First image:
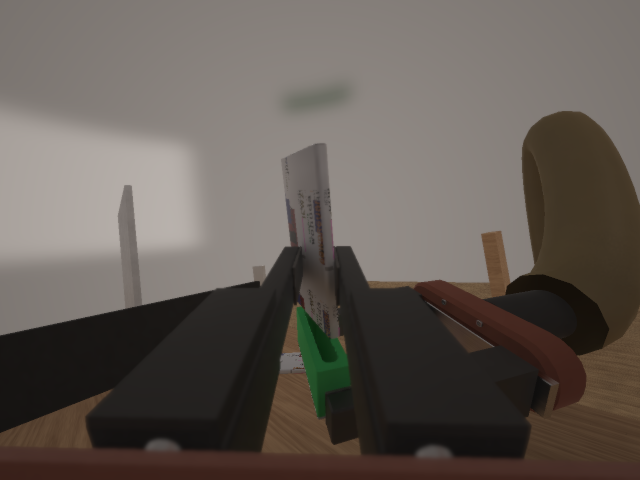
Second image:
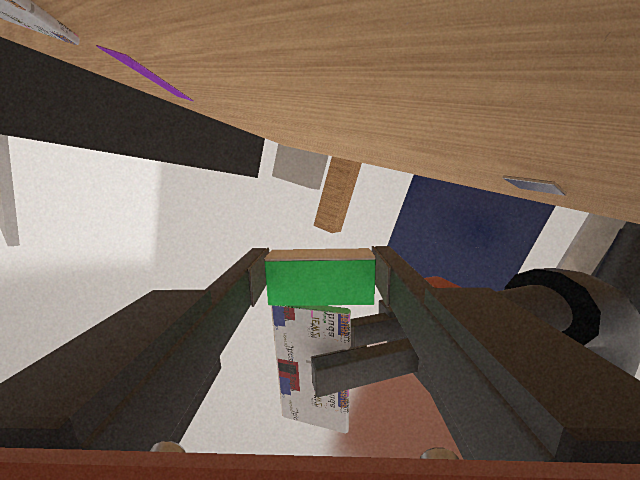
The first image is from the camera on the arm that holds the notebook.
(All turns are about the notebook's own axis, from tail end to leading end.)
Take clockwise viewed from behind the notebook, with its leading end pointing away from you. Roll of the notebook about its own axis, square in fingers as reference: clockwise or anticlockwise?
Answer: Anticlockwise
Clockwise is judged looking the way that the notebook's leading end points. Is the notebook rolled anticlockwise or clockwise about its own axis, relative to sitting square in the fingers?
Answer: Anticlockwise
